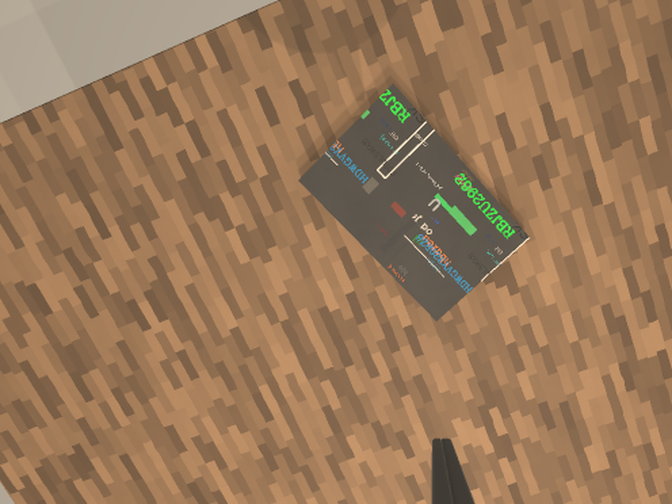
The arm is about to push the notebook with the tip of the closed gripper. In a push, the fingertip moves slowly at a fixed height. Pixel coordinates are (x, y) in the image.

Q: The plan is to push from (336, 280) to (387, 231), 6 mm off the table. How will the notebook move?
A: It slides along with almost no turn.
